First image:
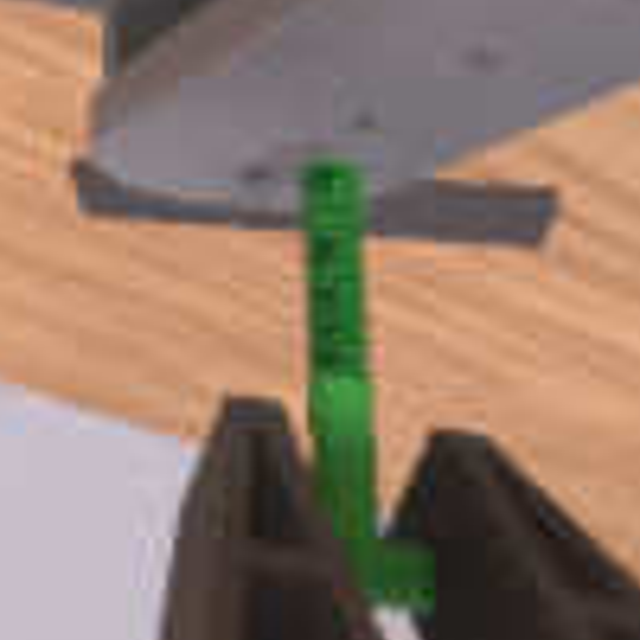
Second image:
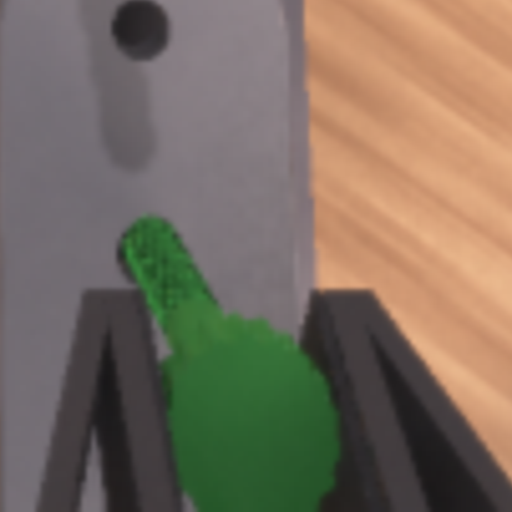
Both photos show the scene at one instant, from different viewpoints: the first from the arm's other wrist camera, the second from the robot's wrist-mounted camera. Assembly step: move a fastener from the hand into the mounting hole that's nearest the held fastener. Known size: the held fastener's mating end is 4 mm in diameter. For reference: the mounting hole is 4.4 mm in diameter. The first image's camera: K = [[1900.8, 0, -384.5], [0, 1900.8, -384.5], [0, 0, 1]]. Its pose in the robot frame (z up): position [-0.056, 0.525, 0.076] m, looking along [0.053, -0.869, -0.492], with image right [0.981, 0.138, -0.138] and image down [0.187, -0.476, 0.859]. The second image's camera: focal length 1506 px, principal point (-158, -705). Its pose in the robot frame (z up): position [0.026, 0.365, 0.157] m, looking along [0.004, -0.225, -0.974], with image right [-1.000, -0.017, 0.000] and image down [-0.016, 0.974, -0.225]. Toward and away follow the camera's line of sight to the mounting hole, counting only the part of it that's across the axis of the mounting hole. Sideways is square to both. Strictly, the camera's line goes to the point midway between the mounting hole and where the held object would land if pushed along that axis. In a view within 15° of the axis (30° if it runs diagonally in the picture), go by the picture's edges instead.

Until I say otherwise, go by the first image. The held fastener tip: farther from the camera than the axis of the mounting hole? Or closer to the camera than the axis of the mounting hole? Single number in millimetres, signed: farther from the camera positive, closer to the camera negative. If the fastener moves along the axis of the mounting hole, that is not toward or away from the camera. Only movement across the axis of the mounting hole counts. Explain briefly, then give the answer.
The first image: tip at (330, 166), mounting hole at (338, 123)
The second image: tip at (151, 244), mounting hole at (147, 255)
Let g be the gap along the axis, d the offset away from the first image's camera, and s the offset to the right in the first image
s ≈ -0.6 mm
In the first image it looks 2.8 mm out along the axis: 0.96 g + 0.29 d = 2.8
In the second image it looks -0.4 mm out along the axis: 0.37 g - 0.93 d - 0.02 s = -0.4
Solving: g = 2.5 mm, d = 1.4 mm
Answer: 1.4
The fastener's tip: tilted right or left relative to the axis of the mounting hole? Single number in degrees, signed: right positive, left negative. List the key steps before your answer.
Tip at (330, 166)
20 mm back along its center line: (344, 495)
If it were straight, that would be at (346, 496)
The difference has a component of 1.8 px left
At about 17.71 px/mm, that's 1.8 / 17.71 = 0.1 mm
Its back end leans asin(0.1 / 20) = 0° that way
Answer: 0
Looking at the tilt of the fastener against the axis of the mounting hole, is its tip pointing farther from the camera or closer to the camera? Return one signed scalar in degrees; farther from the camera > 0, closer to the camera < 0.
1
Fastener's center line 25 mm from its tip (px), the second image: (249, 430)
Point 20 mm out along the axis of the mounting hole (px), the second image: (214, 390)
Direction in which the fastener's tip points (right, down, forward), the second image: [-0.01, 0.22, 0.98]
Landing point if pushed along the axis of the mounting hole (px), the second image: (145, 231)
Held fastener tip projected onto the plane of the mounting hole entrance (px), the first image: (329, 129)
